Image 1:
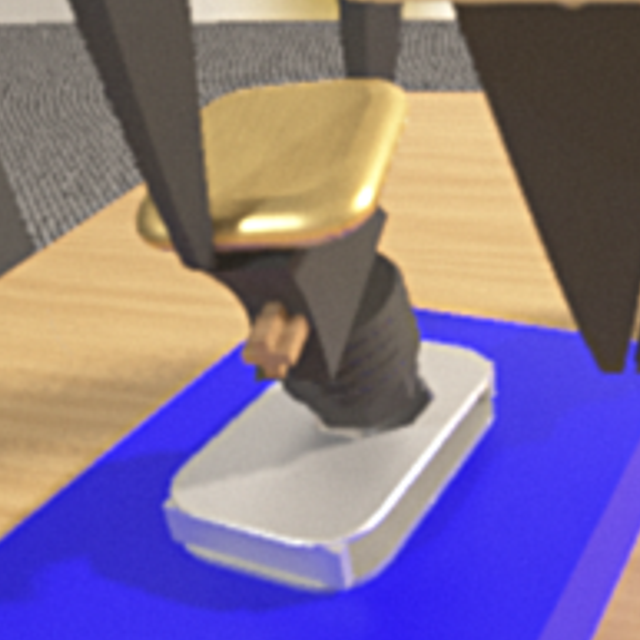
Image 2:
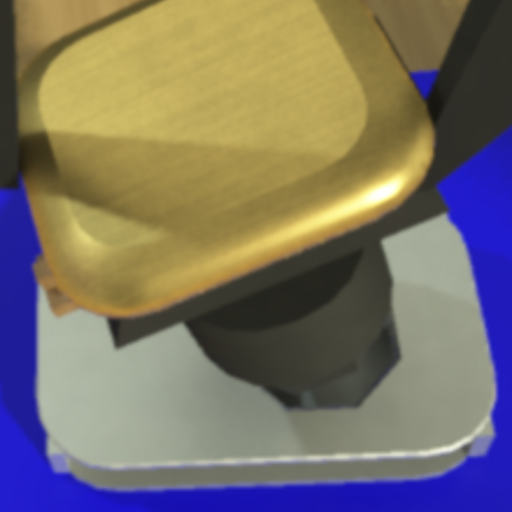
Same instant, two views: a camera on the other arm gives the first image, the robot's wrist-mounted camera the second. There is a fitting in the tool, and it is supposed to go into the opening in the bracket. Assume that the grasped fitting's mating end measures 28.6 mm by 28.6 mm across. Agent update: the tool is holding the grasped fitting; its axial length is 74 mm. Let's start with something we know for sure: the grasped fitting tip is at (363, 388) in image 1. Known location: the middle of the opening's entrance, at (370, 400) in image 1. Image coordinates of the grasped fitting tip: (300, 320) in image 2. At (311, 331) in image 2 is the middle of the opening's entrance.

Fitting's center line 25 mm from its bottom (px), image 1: (336, 316)
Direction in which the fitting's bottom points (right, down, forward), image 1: [0.17, 0.71, 0.68]
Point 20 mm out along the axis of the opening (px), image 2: (317, 283)
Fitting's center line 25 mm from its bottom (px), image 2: (270, 259)
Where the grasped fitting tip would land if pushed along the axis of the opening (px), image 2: (299, 331)
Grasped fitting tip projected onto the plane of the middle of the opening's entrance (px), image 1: (366, 405)
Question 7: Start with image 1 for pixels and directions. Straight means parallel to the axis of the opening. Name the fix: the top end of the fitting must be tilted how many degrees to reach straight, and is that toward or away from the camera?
11 degrees away from the camera
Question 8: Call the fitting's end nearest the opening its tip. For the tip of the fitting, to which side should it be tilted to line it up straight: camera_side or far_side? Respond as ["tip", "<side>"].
["tip", "camera_side"]
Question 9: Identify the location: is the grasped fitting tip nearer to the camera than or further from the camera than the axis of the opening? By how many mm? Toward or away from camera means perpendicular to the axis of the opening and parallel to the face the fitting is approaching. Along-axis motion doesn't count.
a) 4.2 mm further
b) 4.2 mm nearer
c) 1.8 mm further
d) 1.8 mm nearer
d
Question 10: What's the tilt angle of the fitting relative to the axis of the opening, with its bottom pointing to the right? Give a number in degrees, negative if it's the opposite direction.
+8
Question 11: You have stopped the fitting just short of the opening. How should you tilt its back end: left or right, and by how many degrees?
Right, 8°
